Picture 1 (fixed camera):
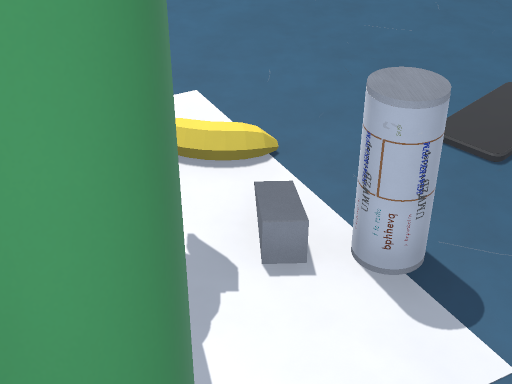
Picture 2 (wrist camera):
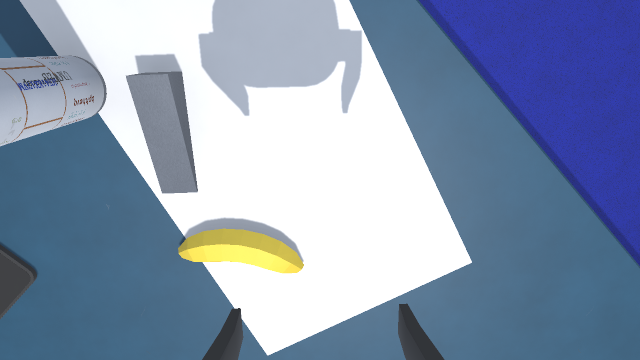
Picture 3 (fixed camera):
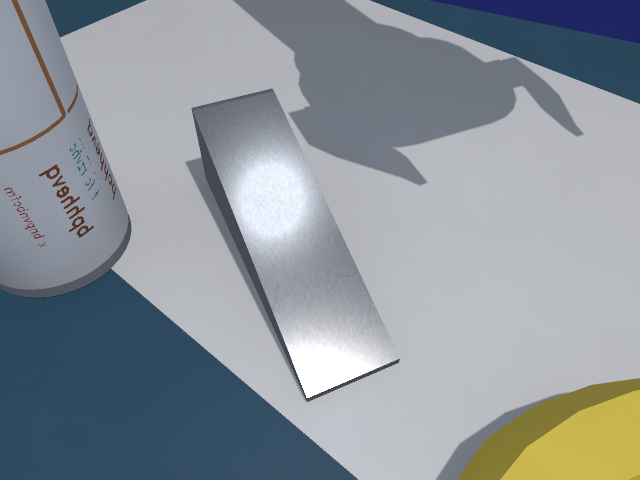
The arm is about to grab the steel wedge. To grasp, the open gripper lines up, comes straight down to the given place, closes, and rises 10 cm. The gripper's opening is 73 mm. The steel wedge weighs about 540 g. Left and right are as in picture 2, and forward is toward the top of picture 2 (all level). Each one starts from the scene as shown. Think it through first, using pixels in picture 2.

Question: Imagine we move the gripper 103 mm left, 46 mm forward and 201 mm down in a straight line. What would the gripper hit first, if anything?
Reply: Path of the gripper's tip: (320, 320) to (200, 136)
Height above the table: 200 mm to 0 mm
After 208 mm, a finger hits the steel wedge at (157, 138).
Answer: The steel wedge

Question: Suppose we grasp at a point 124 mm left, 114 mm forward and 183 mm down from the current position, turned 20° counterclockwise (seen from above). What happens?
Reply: Open fingertips: (120, 73) and (202, 38)
Their height above the table: 17 mm
Way in: clear.
The fingers overlap it by 19 mm from their tips.
They only catch its edge, so the first finger pushes it aside.
Answer: A finger catches its edge, and pushes it aside.

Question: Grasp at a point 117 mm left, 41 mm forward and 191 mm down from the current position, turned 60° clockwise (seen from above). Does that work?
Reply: Open fingertips: (155, 107) and (206, 177)
Their height above the table: 9 mm
Way in: a finger hits the steel wedge at (151, 102).
Answer: No

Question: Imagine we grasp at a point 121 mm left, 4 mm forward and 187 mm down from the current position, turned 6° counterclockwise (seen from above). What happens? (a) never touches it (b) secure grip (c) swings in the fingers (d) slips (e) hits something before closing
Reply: Open fingertips: (140, 191) and (221, 181)
Their height above the table: 13 mm
Way in: clear.
Between the pads: nothing. They close 5 mm short of it.
Answer: a

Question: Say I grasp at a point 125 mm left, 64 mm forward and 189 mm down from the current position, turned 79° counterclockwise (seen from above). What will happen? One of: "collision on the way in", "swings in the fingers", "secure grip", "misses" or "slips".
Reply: Open fingertips: (167, 159) and (172, 74)
Their height above the table: 12 mm
Way in: a finger hits the steel wedge at (151, 74).
Answer: collision on the way in

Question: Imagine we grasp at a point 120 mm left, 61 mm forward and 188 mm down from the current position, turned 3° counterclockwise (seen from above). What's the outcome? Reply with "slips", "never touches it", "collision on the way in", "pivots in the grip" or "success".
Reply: Open fingertips: (132, 124) and (218, 118)
Their height above the table: 12 mm
Way in: clear.
The fingers overlap it by 15 mm from their tips.
Width at the pads: 32 mm
Once gripped, the pads press on it head-on.
Weight: about 540 g
Center of mass: (164, 119), 2 mm horizontally from the middle of where it's gripped
The pads can hold that.
Answer: success

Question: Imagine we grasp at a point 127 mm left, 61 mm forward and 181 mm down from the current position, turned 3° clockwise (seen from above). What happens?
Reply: Open fingertips: (119, 122) and (208, 124)
Their height above the table: 19 mm
Way in: clear.
The fingers overlap it by 8 mm from their tips.
Width at the pads: 32 mm
Once gripped, the pads press on it head-on.
Weight: about 540 g
Center of mass: (164, 119), 2 mm horizontally from the middle of where it's gripped
The pads can hold that.
Answer: It's held firmly, and lifts cleanly.

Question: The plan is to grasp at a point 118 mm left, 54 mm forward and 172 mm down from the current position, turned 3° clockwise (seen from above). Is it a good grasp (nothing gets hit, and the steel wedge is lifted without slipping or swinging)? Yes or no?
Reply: Open fingertips: (127, 131) and (217, 134)
Their height above the table: 28 mm
Way in: clear.
Between the pads: nothing. They close 3 mm short of it.
Answer: No
